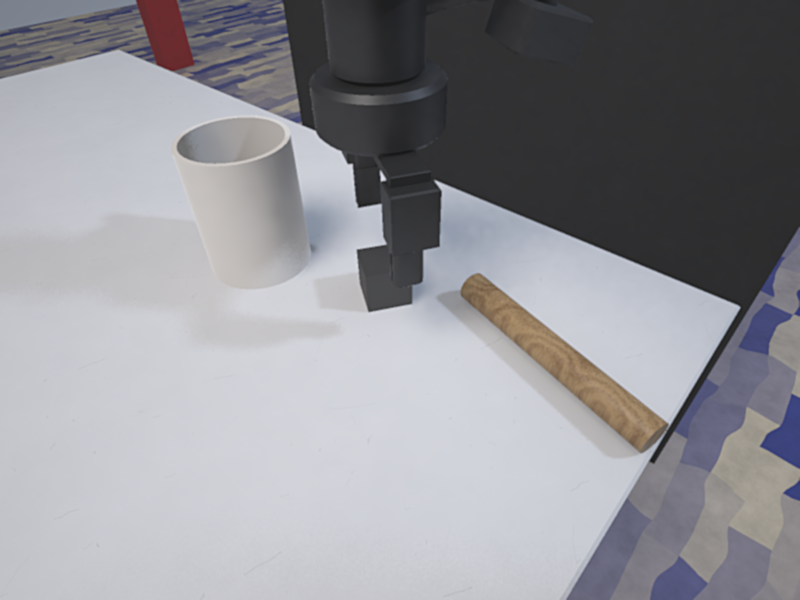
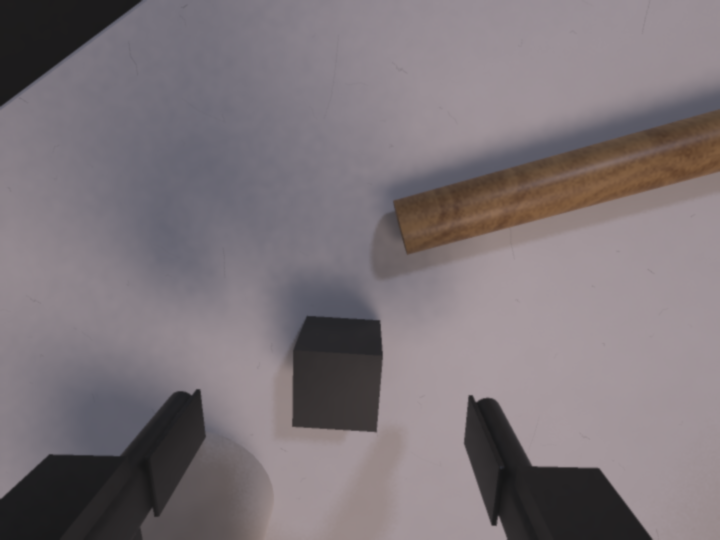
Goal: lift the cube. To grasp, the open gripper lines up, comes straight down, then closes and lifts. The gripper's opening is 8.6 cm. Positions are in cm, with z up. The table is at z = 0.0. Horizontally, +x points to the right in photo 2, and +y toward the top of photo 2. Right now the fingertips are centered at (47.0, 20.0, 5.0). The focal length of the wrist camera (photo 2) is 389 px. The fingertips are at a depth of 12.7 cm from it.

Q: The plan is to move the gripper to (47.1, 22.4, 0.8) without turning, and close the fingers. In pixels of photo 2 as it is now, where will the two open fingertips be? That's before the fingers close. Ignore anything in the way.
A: (241, 301) and (448, 304)

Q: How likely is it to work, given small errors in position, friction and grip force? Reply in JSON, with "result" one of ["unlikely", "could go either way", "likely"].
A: {"result": "unlikely"}
